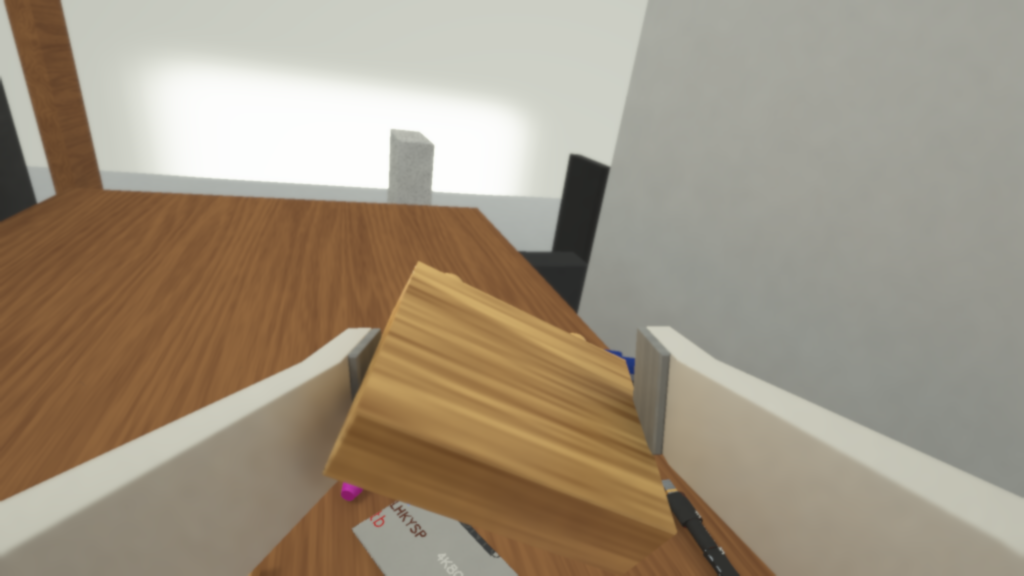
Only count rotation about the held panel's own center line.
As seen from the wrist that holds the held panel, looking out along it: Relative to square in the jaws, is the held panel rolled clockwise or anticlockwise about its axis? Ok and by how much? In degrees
clockwise, 29°
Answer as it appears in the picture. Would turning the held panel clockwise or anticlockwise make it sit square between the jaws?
anticlockwise
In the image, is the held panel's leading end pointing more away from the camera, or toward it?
away
